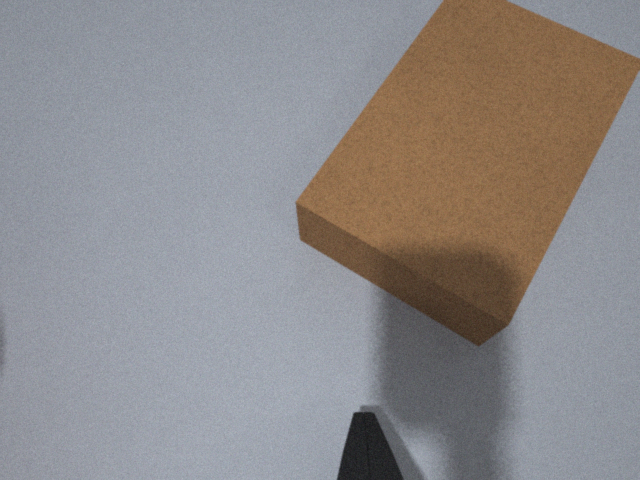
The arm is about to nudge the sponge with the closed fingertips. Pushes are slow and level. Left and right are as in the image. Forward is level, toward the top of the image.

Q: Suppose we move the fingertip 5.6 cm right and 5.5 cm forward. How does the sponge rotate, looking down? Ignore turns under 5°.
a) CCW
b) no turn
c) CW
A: a
